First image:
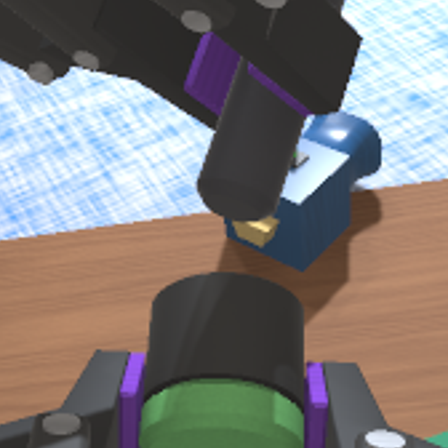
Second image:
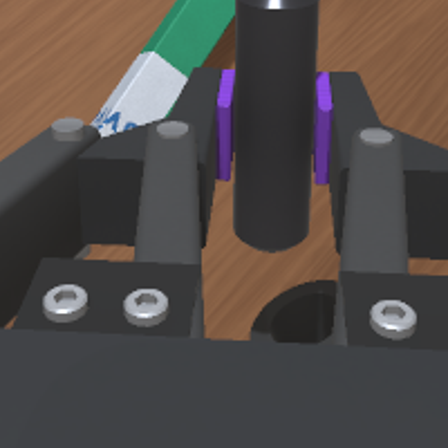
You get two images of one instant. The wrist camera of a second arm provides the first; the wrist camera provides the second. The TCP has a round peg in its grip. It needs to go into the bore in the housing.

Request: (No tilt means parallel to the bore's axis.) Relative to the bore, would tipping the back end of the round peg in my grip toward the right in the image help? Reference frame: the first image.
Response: No

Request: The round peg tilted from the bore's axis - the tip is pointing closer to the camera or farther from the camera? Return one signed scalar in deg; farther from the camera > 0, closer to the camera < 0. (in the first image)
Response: 15

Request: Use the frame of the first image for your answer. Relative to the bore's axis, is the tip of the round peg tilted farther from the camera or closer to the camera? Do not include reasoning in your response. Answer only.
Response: farther

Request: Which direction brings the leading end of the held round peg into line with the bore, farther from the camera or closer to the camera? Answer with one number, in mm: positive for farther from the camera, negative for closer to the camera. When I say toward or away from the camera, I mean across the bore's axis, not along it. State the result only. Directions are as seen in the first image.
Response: 0.0
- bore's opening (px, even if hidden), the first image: [227, 312]
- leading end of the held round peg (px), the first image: [231, 209]
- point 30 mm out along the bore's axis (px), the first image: [234, 160]
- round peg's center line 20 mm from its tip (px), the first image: [267, 104]
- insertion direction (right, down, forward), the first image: [-0.07, 0.84, -0.53]
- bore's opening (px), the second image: [306, 320]
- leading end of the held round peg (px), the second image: [270, 236]
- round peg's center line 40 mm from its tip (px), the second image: [276, 33]
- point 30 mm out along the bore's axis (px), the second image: [251, 190]
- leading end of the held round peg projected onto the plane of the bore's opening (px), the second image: [306, 320]
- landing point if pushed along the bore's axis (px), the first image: [226, 312]
